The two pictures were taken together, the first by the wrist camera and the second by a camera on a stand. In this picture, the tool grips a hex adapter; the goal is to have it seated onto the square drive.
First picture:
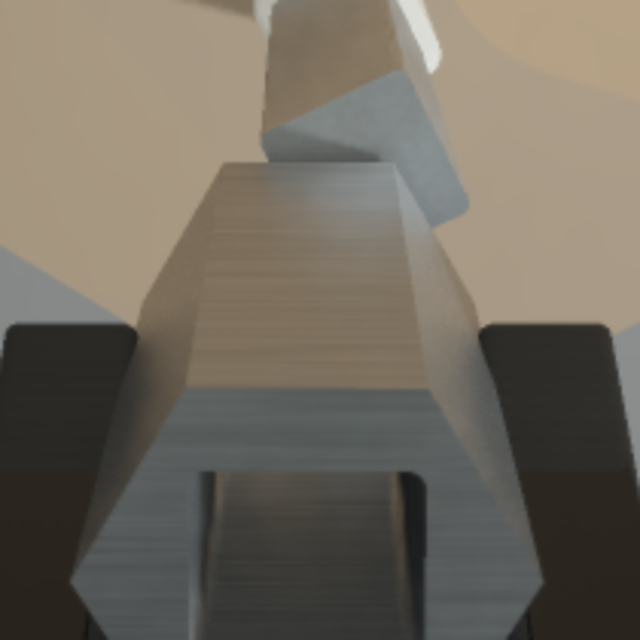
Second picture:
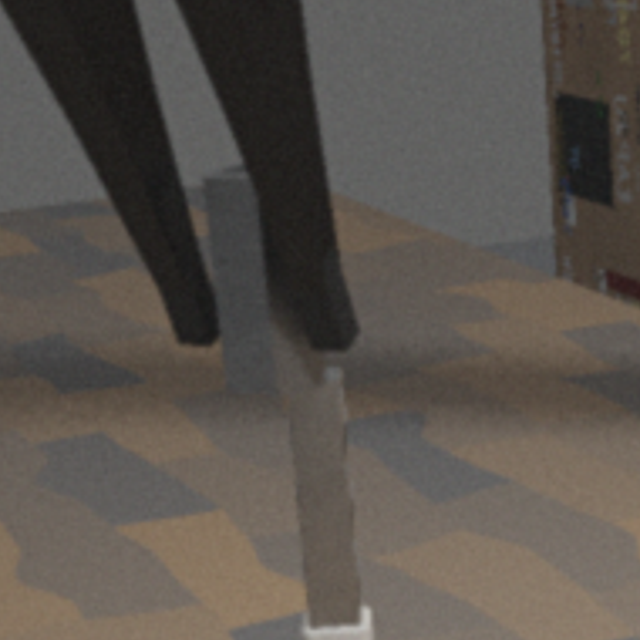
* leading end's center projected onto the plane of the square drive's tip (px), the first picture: (308, 298)
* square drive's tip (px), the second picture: (313, 375)
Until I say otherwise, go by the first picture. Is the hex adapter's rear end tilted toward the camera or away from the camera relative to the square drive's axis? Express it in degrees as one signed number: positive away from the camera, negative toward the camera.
0
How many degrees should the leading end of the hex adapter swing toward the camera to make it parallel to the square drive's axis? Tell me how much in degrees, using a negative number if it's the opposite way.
0
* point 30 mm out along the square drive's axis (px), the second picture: (301, 248)
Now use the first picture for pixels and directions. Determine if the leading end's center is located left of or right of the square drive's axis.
left
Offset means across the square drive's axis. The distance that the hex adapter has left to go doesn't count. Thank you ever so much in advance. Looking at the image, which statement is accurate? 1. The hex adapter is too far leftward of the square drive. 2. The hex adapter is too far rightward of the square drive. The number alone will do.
1
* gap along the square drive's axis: 0.8 mm
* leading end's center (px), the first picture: (308, 301)
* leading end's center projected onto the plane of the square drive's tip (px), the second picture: (276, 385)
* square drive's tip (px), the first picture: (365, 173)
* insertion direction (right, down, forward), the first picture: [0.00, -0.25, 0.97]
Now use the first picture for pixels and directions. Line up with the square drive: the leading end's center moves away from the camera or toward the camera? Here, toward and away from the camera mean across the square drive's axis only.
toward
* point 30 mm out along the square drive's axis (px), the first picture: (380, 291)
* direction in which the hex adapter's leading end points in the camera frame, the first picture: [0.00, -0.26, 0.97]
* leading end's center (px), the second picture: (276, 382)
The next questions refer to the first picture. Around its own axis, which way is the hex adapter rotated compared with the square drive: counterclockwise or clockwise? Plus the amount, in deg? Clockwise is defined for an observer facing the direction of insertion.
clockwise, 26 degrees
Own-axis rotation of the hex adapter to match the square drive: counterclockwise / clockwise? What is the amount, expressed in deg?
counterclockwise, 26 degrees
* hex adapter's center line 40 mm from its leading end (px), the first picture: (307, 512)
